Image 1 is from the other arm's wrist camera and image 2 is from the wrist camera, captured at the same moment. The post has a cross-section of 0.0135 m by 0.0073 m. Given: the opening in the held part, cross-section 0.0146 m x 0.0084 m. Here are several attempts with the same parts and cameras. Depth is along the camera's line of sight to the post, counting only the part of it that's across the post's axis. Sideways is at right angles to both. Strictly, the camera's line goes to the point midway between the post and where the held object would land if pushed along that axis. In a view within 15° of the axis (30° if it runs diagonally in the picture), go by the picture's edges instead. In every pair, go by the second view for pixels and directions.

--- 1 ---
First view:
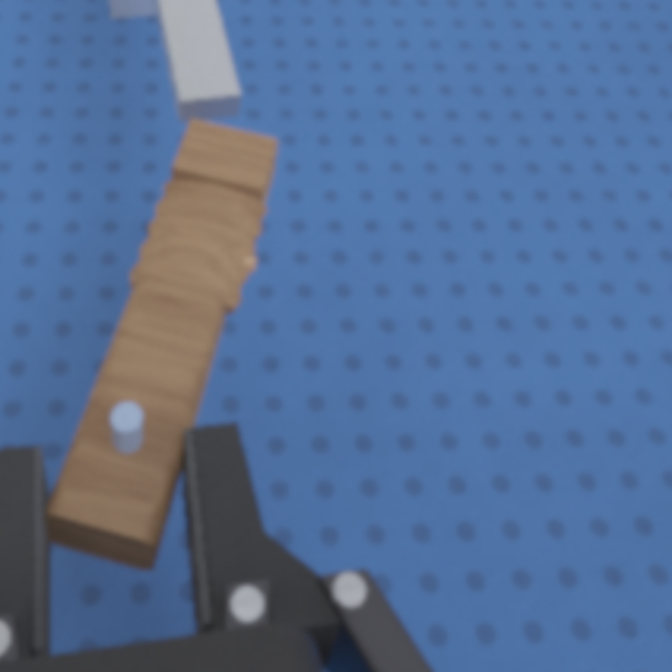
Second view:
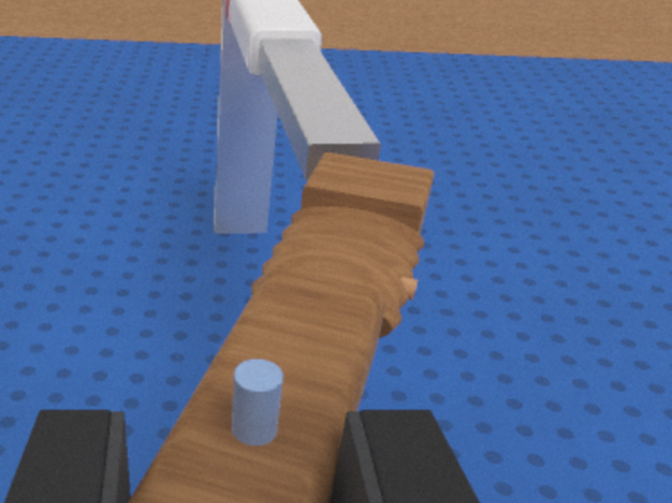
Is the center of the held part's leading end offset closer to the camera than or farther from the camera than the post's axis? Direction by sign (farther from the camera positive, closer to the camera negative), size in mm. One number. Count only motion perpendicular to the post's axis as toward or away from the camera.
3.1

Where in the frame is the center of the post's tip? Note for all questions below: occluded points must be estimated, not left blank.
[342, 162]

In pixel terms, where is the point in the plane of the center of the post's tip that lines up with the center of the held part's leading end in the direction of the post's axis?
[358, 169]

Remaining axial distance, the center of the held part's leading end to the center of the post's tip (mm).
10.1 mm

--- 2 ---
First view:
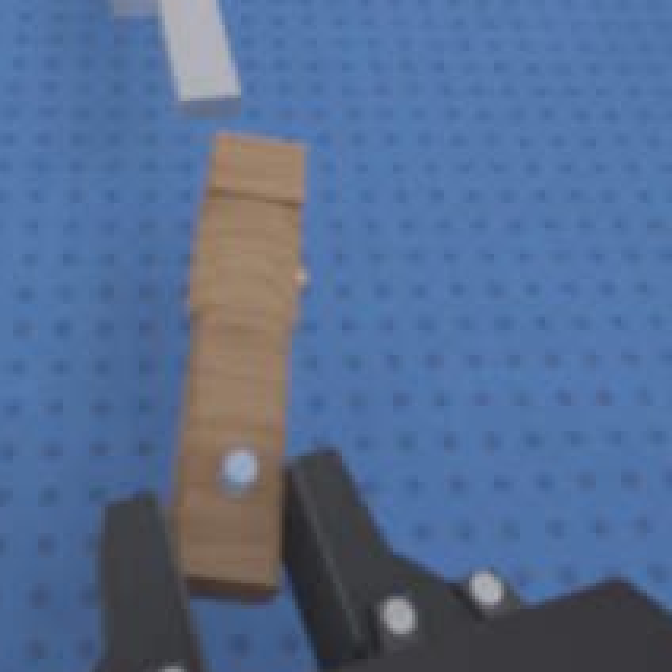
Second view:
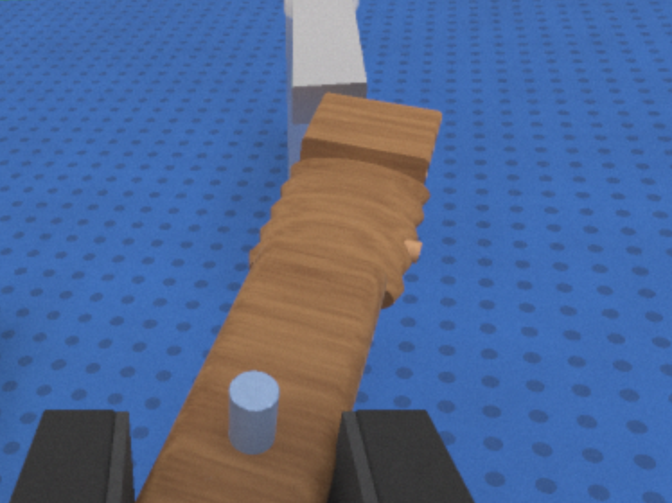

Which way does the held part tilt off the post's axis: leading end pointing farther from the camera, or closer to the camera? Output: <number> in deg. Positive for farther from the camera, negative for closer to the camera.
-3.7

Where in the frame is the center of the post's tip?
[328, 103]

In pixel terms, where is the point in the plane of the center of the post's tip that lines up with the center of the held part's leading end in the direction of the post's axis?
[370, 100]

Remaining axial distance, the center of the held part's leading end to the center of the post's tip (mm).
14.2 mm

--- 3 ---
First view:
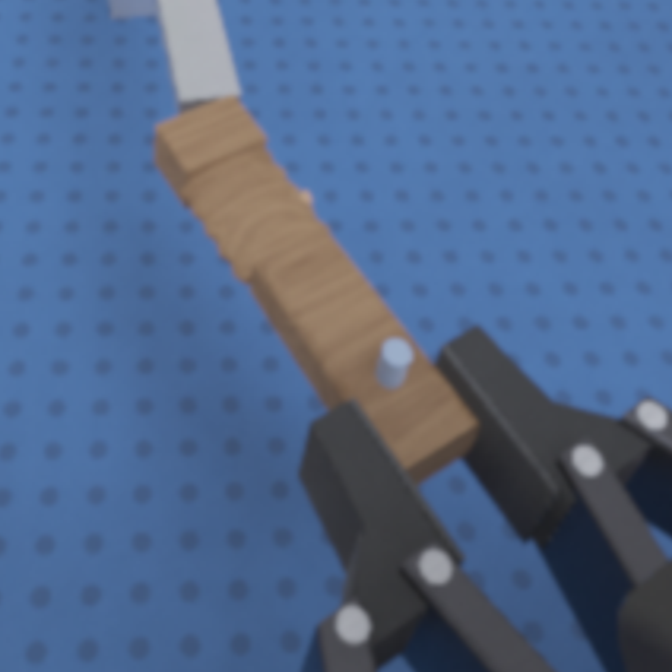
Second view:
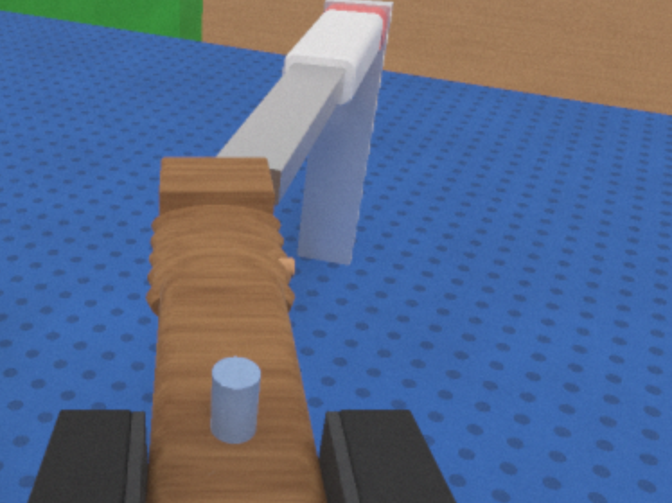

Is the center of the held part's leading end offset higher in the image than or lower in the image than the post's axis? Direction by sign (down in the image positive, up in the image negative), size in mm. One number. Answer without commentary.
-0.3

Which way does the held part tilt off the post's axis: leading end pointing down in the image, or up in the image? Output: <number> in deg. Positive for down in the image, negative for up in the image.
-1.3

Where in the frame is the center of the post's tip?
[245, 183]

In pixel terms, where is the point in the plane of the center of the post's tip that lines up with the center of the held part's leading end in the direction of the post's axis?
[222, 178]

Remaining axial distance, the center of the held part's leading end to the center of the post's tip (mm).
5.3 mm
